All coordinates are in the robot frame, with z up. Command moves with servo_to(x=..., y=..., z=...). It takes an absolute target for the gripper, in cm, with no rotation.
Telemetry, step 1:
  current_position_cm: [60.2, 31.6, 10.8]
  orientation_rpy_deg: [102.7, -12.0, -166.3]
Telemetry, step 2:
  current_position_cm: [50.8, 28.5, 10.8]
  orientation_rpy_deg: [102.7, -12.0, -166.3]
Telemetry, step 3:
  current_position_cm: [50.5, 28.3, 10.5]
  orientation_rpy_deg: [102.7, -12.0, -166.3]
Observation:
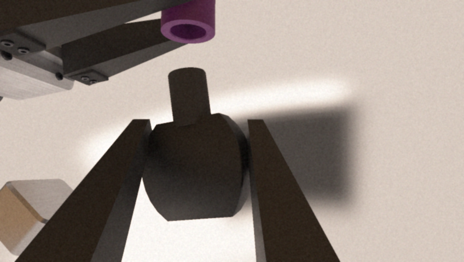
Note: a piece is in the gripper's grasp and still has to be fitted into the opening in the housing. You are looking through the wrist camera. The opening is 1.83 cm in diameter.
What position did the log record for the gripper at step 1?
[60.2, 31.6, 10.8]
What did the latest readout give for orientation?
[102.7, -12.0, -166.3]
